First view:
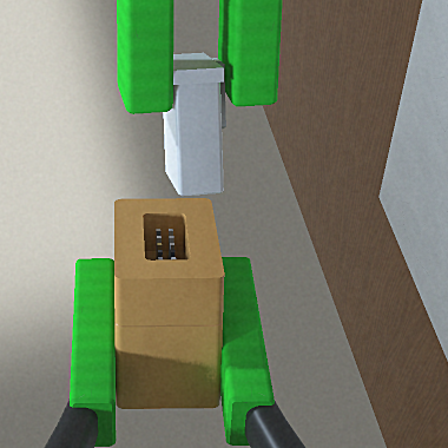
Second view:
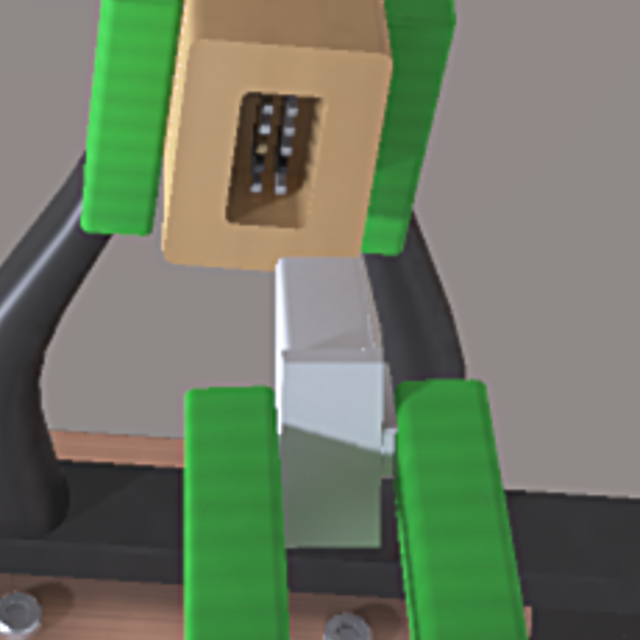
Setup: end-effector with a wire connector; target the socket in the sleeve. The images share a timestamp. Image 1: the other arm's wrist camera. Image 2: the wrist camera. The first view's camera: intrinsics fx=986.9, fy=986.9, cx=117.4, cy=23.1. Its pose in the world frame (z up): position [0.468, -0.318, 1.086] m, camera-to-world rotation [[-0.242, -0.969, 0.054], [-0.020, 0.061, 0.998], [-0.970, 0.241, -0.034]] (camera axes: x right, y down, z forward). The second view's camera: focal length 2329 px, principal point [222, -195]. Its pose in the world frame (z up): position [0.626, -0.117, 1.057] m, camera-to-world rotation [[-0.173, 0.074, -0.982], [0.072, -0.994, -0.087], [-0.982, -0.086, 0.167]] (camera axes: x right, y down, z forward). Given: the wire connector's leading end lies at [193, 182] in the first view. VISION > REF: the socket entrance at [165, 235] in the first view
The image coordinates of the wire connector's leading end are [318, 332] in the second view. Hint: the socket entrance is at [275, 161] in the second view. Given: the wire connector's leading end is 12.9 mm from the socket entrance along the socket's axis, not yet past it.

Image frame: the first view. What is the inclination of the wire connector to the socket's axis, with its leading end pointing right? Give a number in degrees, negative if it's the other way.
3
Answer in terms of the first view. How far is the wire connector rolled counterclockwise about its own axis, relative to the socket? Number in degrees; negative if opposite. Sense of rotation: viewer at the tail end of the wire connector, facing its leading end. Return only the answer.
6
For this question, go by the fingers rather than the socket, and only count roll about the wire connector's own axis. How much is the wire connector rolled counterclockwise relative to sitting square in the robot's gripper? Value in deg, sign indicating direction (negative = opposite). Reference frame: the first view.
-2
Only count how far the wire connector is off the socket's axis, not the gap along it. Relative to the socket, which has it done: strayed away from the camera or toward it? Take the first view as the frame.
toward
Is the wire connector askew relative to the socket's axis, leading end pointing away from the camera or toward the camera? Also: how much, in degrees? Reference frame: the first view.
toward, 13°
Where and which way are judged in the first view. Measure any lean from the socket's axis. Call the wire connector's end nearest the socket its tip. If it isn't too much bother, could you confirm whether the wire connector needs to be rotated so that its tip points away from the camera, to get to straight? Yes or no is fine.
Yes
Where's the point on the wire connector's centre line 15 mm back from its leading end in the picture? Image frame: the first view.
[190, 81]
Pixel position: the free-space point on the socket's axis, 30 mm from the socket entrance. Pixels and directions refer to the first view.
[167, 58]
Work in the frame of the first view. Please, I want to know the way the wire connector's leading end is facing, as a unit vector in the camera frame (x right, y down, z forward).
[0.04, 0.99, 0.12]
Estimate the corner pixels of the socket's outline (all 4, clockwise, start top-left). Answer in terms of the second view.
[242, 91], [328, 97], [307, 229], [223, 223]
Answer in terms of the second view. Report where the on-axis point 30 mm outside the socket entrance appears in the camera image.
[291, 427]
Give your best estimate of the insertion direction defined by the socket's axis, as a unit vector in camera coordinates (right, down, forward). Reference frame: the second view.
[-0.02, -0.48, 0.87]
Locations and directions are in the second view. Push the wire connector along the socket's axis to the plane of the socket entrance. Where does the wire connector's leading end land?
[310, 225]
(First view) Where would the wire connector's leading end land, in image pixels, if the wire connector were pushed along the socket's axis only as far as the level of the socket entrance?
[192, 258]
